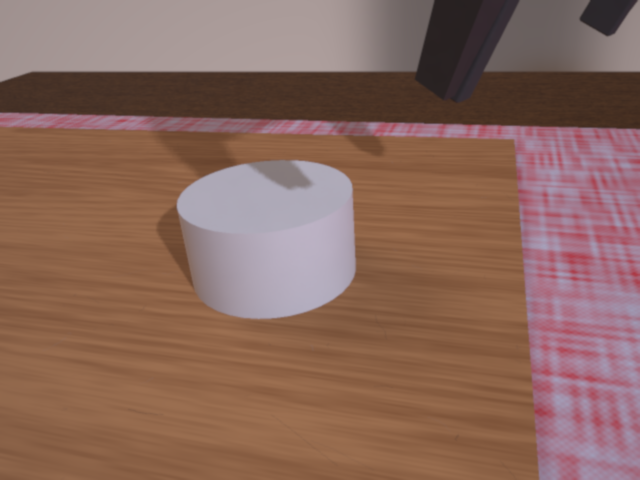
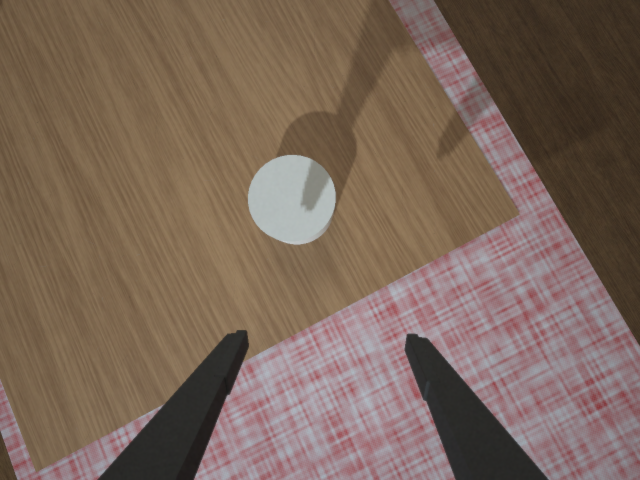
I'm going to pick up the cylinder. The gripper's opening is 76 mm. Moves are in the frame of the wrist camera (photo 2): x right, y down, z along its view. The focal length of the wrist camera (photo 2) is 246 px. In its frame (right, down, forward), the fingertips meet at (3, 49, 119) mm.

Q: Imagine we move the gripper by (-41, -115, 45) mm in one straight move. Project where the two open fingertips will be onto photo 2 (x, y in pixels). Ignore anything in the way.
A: (206, 140) and (319, 140)

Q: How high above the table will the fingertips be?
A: 51 mm

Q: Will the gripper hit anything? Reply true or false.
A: false

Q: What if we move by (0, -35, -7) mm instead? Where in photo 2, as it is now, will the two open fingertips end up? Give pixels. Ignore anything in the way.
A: (243, 268) and (410, 270)

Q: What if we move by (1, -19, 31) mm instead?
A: (264, 287) and (388, 289)

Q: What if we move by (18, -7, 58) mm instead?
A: (296, 296) and (402, 298)
